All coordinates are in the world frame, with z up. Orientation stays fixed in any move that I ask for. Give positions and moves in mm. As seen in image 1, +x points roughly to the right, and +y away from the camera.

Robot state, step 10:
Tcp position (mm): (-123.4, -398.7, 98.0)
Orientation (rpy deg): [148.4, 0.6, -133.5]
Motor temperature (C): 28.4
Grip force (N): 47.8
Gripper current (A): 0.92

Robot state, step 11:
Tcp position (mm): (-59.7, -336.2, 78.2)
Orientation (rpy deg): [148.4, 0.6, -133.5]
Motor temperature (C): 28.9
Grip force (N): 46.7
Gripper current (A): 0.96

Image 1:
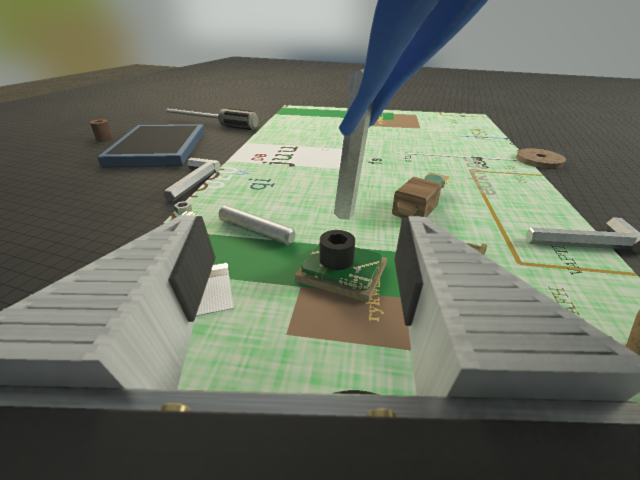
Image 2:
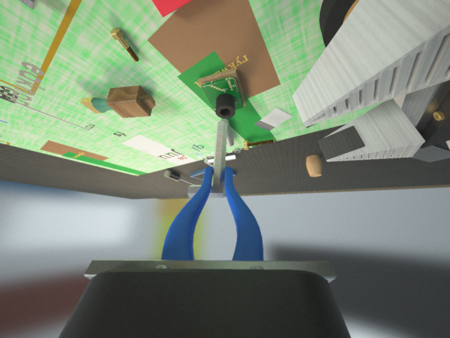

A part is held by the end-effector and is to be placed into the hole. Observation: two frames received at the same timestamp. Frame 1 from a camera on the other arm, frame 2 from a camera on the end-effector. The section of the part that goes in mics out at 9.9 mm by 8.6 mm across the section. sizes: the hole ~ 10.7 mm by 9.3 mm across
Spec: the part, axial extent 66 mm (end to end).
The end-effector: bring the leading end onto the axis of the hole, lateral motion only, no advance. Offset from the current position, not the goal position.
(-2.5, -1.3, 0.0)
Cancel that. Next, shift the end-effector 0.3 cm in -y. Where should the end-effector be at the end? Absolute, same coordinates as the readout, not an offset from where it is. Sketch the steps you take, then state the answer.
Now at (-59.7, -336.2, 78.2)
Move by (0.0, -3.0, 0.0)
x: -59.7 + 0.0 = -59.7
y: -336.2 - 3.0 = -339.2
z: 78.2 + 0.0 = 78.2
Final answer: (-59.7, -339.2, 78.2)
